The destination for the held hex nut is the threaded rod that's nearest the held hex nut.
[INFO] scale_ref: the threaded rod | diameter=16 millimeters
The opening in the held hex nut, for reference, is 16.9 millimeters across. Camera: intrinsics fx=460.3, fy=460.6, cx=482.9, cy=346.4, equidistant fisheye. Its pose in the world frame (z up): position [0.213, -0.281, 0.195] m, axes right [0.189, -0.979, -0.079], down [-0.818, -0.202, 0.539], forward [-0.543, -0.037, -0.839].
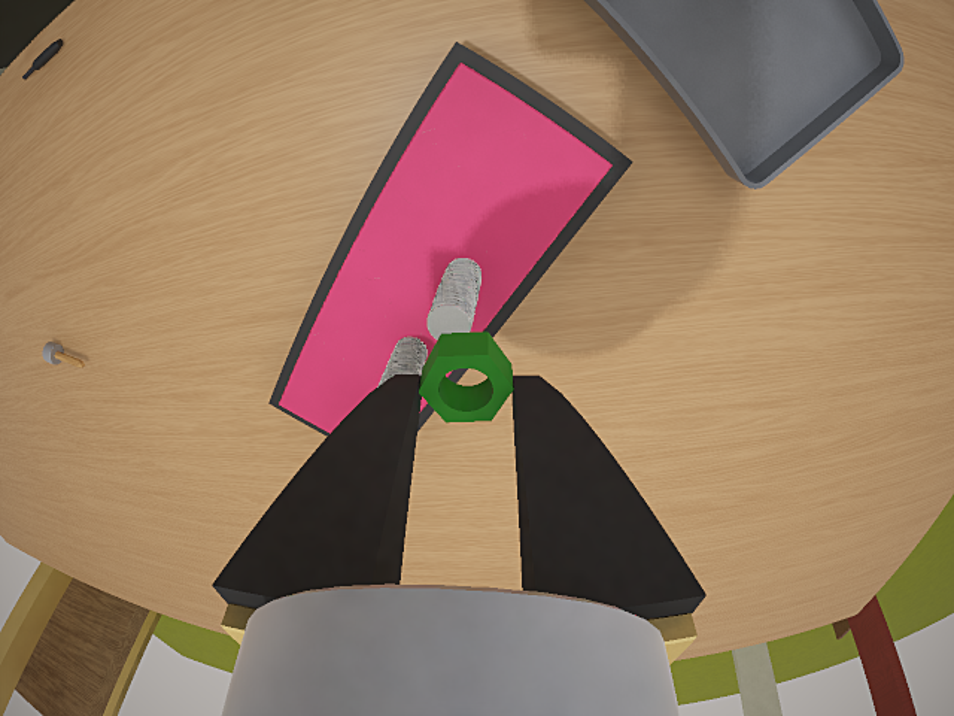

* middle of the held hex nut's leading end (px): [467, 365]
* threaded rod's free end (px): [448, 325]
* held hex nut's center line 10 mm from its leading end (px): [466, 383]
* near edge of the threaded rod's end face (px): [452, 307]
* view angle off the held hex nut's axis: 35°
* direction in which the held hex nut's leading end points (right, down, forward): [0.00, -0.54, 0.84]
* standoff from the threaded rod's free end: 10.1 mm
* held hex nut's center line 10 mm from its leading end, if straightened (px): [463, 383]
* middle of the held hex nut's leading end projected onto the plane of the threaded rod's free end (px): [470, 348]
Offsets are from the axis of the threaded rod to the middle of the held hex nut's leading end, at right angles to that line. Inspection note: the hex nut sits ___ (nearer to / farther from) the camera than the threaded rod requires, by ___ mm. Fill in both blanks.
Farther from, 7.2 mm
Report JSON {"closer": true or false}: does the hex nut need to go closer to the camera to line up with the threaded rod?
{"closer": true}
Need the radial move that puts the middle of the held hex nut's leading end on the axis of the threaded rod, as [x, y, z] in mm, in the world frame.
[7.5, 8.8, 0.0]
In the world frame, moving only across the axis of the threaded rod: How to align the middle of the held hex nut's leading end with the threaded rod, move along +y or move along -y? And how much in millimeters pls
8.8 mm +y
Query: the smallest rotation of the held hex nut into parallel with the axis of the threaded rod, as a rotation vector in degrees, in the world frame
[-4, -1, 0]
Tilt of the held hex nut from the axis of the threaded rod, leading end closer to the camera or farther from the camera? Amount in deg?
1° farther
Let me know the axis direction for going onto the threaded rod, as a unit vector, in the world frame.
[0.00, 0.00, -1.00]
